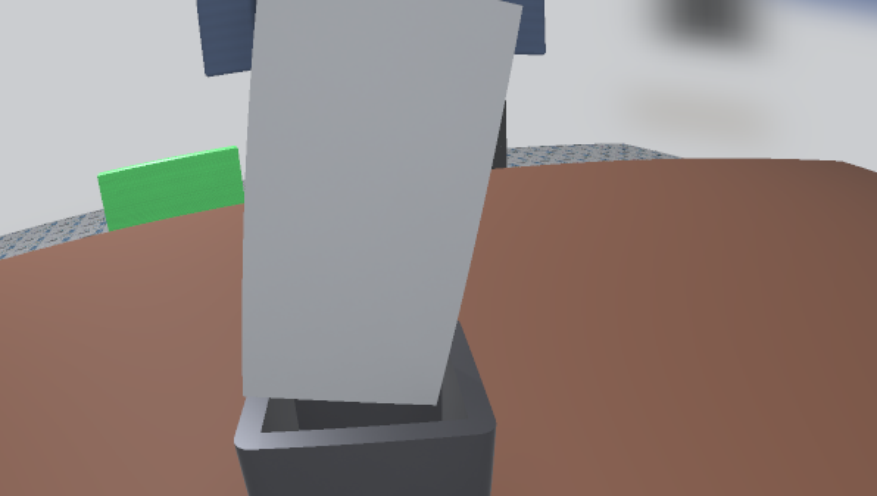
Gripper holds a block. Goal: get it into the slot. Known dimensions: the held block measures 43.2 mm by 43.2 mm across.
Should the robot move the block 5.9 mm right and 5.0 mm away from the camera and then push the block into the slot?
No. Tilt the block's top 11° left and 6° away from the camera, pivoting on its tip. Twist it 4° clockwise, as seen from its top. Then make that move, and slide it straight in.
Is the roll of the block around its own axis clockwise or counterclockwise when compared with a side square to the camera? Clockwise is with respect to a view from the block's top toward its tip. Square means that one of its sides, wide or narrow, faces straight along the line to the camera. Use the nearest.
Counterclockwise
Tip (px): [337, 346]
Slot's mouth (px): [362, 372]
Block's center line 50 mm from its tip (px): [360, 150]
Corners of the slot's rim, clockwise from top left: [283, 338], [441, 326], [468, 418], [260, 432]
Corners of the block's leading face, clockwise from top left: [258, 299], [409, 309], [436, 405], [242, 396]
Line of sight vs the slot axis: 59°
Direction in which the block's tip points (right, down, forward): [-0.12, 0.82, 0.56]
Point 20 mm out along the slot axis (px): [356, 304]
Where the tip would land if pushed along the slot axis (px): [341, 384]
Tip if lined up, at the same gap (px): [359, 335]
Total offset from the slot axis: 7.8 mm
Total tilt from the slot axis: 12°
